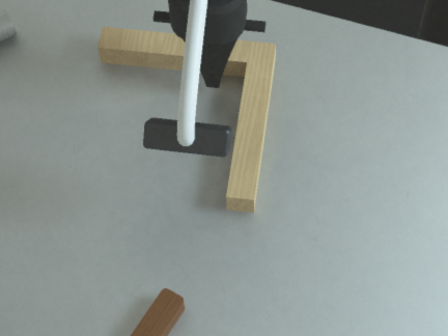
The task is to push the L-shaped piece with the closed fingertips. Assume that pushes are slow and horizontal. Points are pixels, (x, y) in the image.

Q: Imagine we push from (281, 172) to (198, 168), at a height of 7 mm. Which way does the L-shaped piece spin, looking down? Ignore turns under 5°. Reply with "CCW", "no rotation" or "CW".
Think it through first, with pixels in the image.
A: In the image, it goes mostly left.
The center of mass is at (215, 90).
The push's line passes below the center of mass.
Pushing left, below the center of mass, turns it clockwise.
Answer: CW
